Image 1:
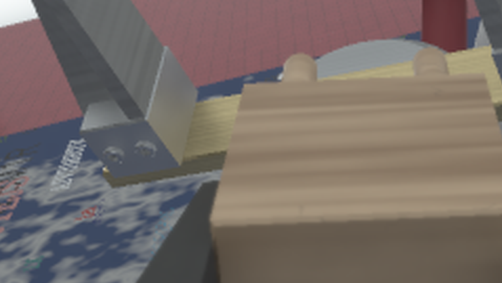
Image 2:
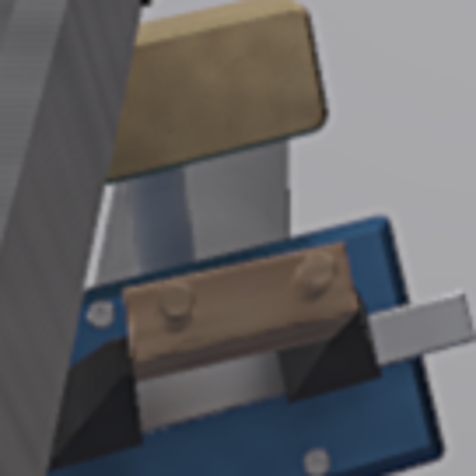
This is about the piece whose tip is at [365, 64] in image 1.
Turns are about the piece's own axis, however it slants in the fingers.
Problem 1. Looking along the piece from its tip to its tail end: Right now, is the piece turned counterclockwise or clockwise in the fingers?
clockwise
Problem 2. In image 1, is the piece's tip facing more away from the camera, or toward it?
away
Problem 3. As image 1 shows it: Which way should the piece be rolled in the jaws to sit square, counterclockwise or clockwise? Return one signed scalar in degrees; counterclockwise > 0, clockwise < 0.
-2
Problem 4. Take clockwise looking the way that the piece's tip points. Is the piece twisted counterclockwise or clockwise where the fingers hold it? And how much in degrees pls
counterclockwise, 2 deg
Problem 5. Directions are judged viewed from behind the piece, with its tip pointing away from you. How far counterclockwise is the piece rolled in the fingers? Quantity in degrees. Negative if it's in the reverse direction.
2
